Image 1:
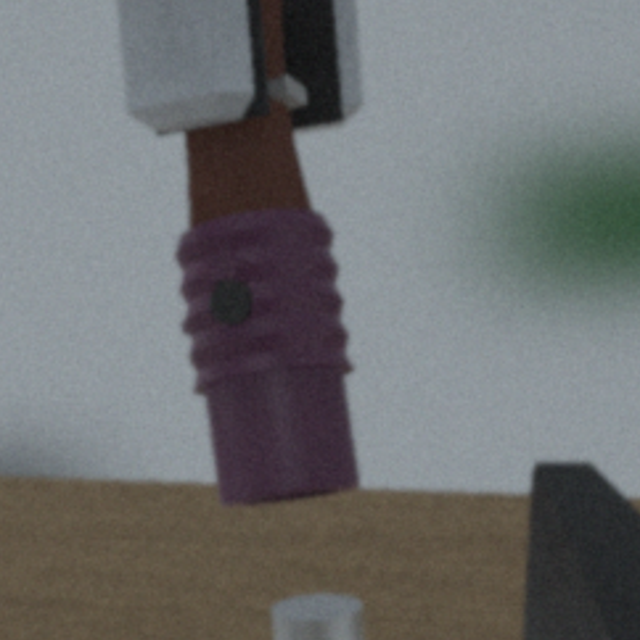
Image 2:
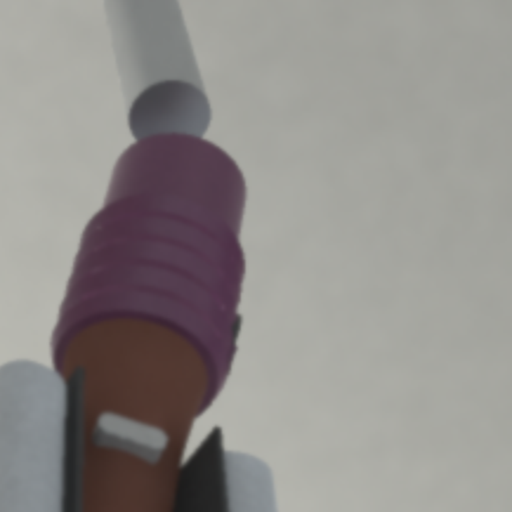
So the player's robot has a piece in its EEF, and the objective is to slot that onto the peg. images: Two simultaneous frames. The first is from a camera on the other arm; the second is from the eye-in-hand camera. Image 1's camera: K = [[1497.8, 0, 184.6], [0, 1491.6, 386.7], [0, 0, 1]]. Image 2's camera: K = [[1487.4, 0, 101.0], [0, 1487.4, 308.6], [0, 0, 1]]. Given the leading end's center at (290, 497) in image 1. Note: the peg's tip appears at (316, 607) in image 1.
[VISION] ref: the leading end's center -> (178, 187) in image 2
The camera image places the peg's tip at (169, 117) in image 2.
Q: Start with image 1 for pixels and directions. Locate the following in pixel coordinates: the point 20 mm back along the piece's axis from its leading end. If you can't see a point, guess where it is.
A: (263, 310)
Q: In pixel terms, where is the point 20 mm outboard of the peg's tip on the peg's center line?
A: (303, 419)
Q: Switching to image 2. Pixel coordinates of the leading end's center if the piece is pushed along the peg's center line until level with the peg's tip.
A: (165, 132)
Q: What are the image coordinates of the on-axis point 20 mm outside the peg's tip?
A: (194, 213)
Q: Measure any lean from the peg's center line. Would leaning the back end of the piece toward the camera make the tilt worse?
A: No
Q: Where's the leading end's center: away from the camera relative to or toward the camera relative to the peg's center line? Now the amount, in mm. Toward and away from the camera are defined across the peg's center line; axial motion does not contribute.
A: 1.8 mm away
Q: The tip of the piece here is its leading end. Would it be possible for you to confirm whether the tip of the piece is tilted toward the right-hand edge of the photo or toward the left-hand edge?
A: It is tilted toward the right-hand edge.
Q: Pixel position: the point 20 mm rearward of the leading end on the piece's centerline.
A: (149, 310)
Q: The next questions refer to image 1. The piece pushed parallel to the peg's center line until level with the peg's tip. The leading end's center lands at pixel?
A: (298, 606)
